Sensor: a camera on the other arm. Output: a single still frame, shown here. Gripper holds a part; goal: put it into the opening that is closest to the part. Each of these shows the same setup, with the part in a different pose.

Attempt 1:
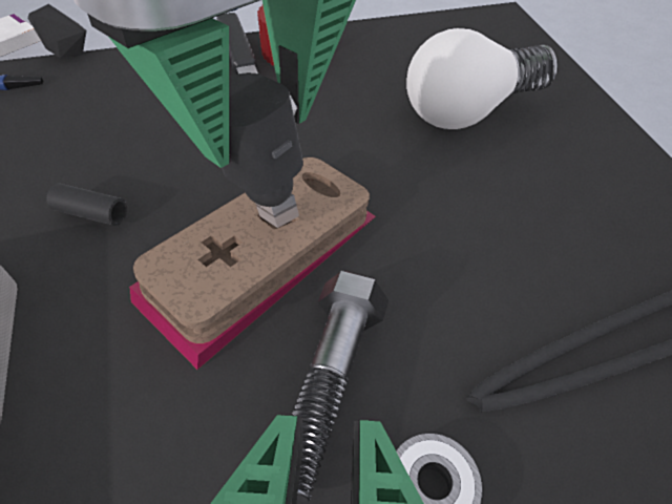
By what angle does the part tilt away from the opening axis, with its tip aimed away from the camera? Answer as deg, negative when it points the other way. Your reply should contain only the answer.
2
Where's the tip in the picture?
(277, 215)

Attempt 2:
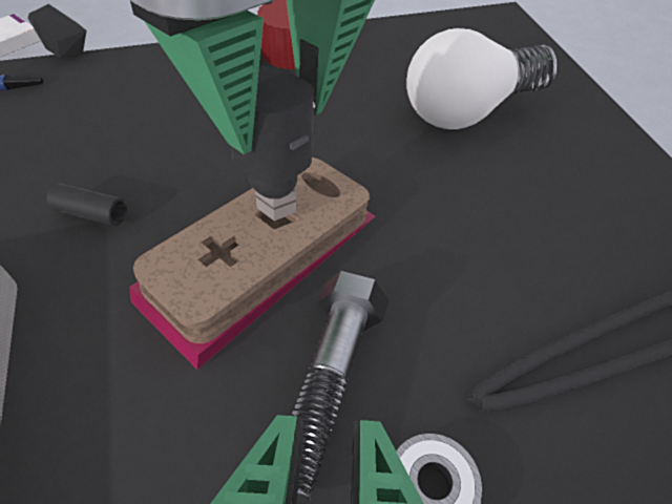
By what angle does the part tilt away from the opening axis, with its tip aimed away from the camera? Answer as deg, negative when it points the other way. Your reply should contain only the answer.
0
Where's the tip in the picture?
(274, 209)
